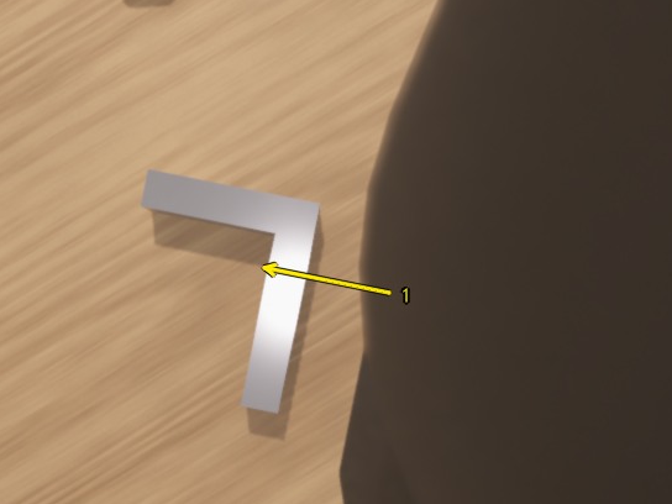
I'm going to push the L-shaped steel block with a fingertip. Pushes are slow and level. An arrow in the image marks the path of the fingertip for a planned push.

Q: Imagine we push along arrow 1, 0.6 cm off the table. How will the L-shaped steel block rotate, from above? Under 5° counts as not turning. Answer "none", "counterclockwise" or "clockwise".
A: none
